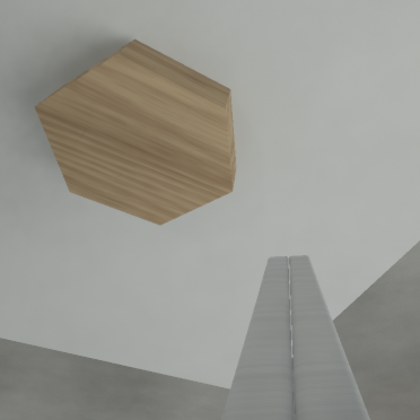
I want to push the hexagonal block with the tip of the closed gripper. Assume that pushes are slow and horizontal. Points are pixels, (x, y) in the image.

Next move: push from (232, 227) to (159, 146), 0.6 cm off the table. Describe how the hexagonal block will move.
It slides along with almost no turn.
